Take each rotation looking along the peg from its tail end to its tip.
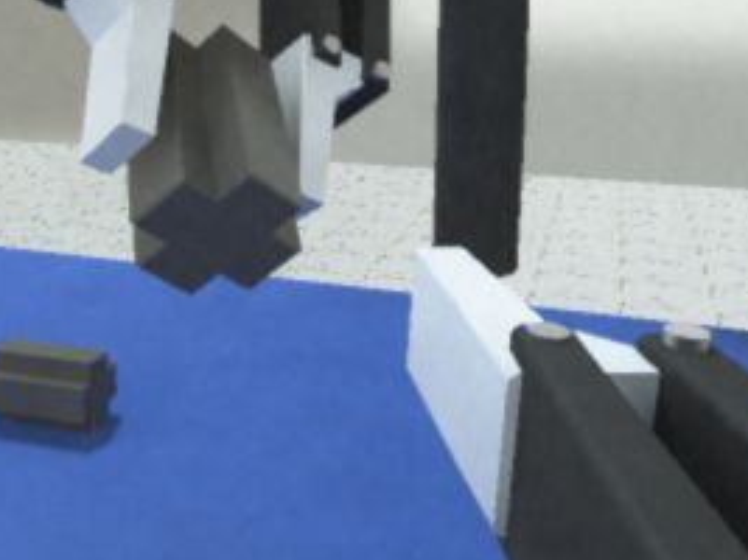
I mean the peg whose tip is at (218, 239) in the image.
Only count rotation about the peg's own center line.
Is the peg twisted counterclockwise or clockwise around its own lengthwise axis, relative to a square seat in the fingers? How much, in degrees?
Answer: 11.9° counterclockwise
